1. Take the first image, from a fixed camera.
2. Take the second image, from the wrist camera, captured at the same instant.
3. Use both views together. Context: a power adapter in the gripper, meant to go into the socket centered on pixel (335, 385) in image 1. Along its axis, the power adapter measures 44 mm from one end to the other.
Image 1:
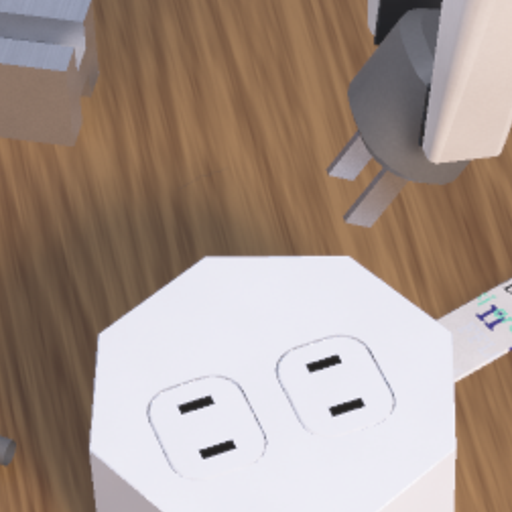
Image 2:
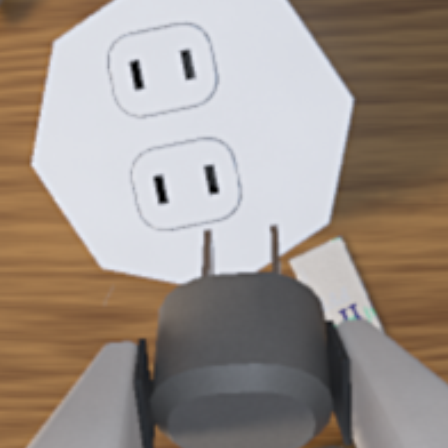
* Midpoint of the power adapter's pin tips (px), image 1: [347, 199]
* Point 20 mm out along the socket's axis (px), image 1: [334, 323]
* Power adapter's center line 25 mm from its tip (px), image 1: [413, 117]
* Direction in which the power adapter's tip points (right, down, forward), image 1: [-0.53, 0.64, 0.56]
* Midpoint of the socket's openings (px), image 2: [186, 184]
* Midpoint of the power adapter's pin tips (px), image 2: [242, 237]
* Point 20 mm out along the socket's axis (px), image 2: [181, 195]
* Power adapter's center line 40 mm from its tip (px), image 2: [241, 407]
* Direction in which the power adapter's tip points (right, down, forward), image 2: [0.04, -0.55, 0.84]
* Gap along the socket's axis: 42 mm
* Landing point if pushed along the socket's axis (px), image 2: [239, 206]
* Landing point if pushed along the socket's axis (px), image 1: [348, 334]

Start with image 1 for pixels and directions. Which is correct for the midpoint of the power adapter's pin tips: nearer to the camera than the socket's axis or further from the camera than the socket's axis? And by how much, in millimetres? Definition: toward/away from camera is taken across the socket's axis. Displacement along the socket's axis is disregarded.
Further, 14 mm

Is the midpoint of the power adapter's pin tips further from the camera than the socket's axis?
Yes

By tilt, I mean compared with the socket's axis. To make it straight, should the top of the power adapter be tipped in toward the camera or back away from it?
It should be tipped 6 degrees in toward the camera.

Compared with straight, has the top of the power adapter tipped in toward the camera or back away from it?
It has tipped 6 degrees back away from the camera.

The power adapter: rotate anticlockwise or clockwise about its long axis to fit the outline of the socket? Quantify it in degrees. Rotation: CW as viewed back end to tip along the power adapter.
Anticlockwise, 6°

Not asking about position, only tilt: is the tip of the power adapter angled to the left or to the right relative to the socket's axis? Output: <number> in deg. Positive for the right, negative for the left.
-32

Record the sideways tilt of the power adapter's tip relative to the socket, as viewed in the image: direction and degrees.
Left, 32°

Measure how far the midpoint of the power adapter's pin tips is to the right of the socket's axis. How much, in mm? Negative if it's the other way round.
+3

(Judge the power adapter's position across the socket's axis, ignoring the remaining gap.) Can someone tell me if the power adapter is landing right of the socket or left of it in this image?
It's landing right of it.

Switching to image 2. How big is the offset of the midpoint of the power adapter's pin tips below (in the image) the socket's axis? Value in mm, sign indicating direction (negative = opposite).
+5

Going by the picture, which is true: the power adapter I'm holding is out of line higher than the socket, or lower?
lower
